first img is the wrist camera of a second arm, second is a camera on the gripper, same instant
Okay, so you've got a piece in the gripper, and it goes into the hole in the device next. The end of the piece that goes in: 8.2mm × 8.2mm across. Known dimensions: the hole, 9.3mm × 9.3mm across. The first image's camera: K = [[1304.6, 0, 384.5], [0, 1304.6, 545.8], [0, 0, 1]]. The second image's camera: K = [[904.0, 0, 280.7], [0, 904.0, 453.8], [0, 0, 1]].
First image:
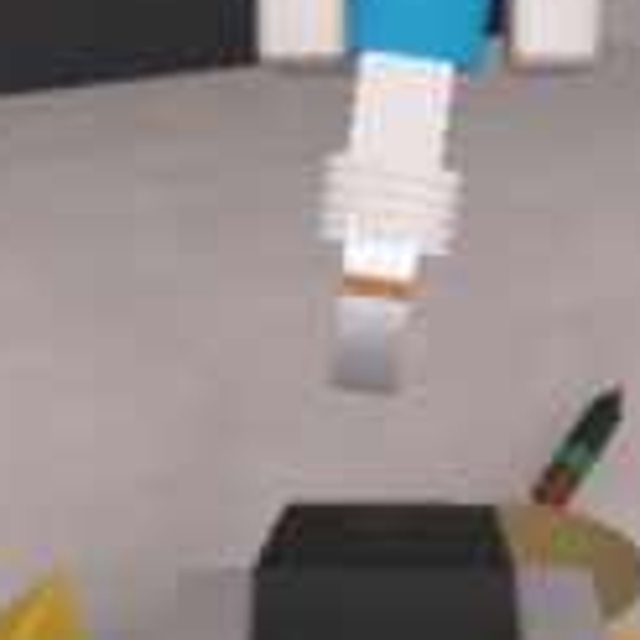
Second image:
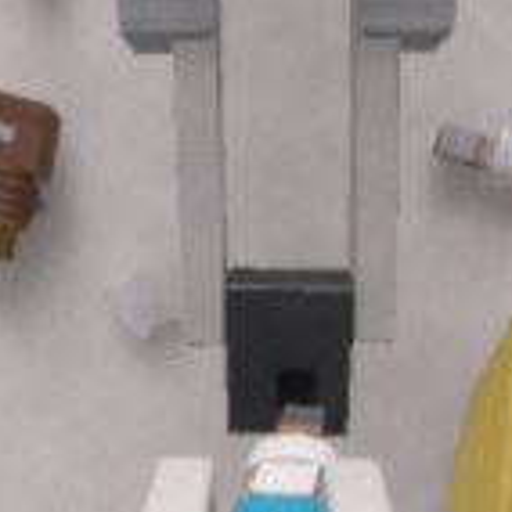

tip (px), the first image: (362, 388)
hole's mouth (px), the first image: (374, 519)
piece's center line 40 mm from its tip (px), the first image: (409, 52)
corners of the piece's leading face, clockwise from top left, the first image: (334, 380), (394, 389), (392, 396), (330, 386)
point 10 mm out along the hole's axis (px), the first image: (374, 441)
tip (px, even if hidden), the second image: (304, 424)
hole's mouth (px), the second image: (296, 388)
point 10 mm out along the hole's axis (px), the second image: (297, 403)
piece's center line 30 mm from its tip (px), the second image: (287, 483)
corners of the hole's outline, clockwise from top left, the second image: (276, 368), (317, 369), (315, 407), (275, 406)
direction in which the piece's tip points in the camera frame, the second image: [0.13, -0.40, 0.91]
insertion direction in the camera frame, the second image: [-0.01, -0.40, 0.91]
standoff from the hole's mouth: 16.3 mm
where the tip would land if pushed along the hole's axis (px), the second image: (302, 397)
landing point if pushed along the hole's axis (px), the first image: (362, 516)
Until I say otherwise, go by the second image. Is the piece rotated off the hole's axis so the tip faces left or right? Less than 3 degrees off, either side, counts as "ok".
right
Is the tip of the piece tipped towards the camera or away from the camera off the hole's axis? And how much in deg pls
away, 1 degree
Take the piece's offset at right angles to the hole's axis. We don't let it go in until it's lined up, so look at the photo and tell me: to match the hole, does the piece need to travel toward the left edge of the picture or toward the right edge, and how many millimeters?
Toward the left edge, 1.3 mm
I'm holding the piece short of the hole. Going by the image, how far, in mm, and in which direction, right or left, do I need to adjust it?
1.3 mm, left
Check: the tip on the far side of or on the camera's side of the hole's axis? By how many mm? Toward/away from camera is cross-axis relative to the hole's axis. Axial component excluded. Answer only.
far side, 2.4 mm
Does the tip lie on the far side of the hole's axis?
yes
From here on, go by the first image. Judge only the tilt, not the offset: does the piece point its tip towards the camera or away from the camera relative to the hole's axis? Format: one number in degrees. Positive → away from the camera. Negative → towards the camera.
0
